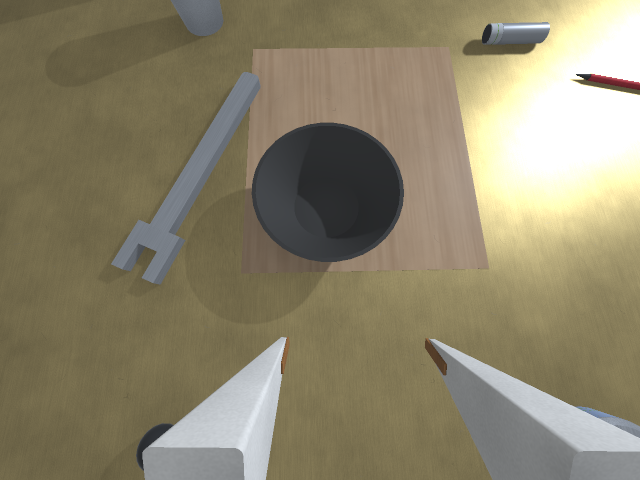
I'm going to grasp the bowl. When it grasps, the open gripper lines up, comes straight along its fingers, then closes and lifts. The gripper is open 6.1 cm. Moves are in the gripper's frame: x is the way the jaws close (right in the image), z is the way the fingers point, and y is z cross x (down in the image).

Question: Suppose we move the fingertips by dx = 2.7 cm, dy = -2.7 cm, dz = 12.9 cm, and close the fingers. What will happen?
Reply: It swings in the fingers, since they grip too far from its center of mass.

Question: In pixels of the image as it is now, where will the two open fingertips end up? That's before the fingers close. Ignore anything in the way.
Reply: (335, 237) and (404, 238)

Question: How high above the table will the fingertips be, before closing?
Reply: 3.3 cm

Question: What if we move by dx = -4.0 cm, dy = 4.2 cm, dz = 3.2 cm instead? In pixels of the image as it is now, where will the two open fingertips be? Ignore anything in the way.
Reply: (227, 378) and (331, 379)

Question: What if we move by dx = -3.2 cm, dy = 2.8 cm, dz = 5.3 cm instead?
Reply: (249, 337) and (343, 338)
